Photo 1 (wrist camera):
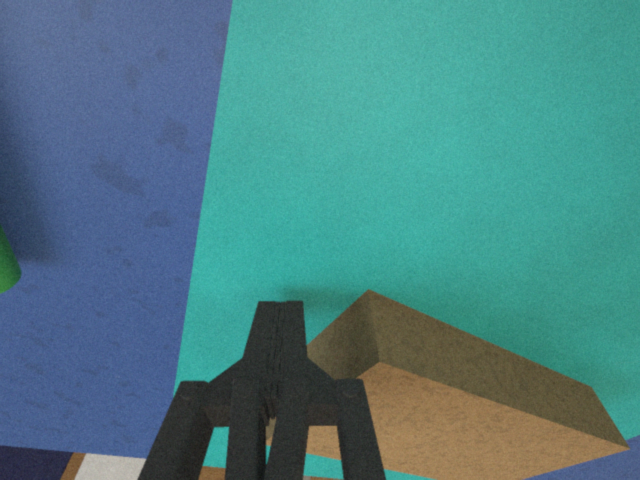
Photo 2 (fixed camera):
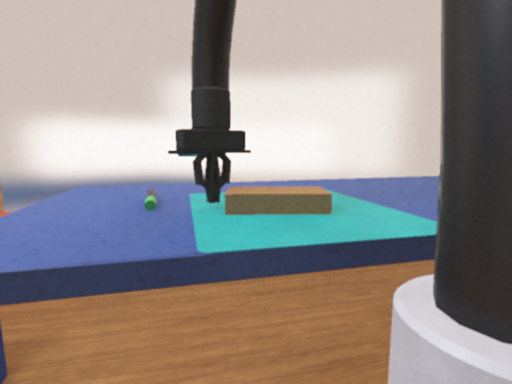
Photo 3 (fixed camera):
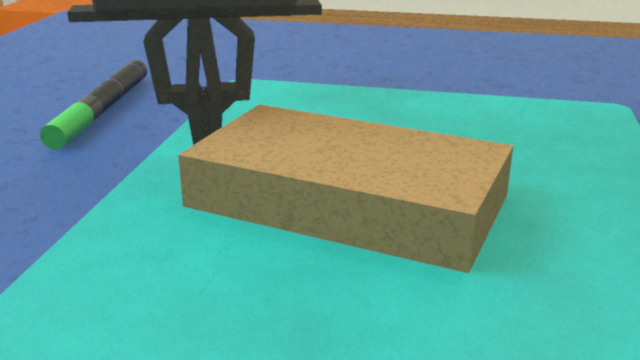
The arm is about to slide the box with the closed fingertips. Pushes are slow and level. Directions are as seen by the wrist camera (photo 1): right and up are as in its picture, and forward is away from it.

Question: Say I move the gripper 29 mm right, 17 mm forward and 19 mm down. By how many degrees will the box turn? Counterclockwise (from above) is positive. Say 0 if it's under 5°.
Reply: 0

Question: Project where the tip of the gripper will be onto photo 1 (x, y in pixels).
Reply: (358, 351)

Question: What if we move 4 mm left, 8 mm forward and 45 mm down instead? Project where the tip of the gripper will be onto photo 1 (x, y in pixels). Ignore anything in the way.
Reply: (275, 427)

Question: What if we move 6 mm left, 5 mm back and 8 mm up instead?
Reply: (262, 294)
